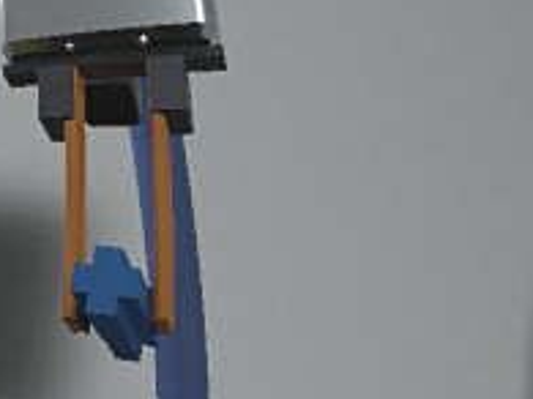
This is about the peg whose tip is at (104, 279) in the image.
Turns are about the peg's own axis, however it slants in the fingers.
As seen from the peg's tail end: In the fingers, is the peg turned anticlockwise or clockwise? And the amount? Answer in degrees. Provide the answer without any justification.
anticlockwise, 6°
